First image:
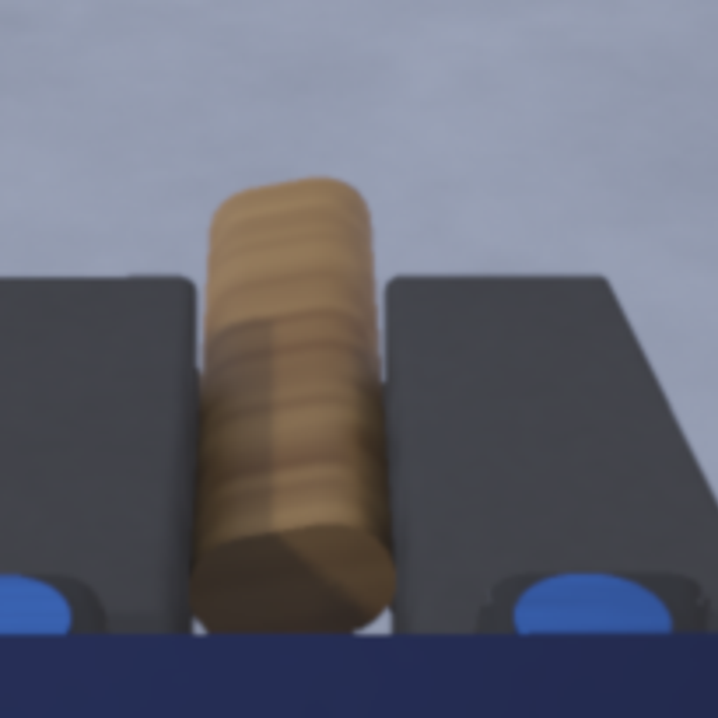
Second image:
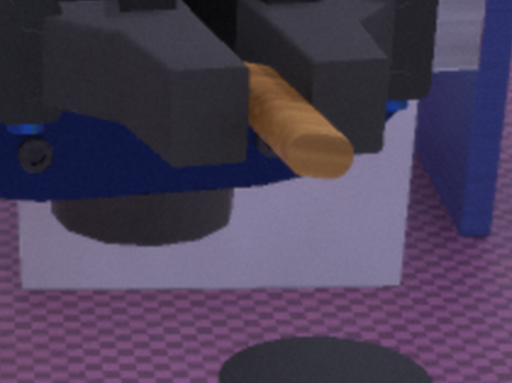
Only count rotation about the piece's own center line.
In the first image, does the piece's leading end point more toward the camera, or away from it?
Away

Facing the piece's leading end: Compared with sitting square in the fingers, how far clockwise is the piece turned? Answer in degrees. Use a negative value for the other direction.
11
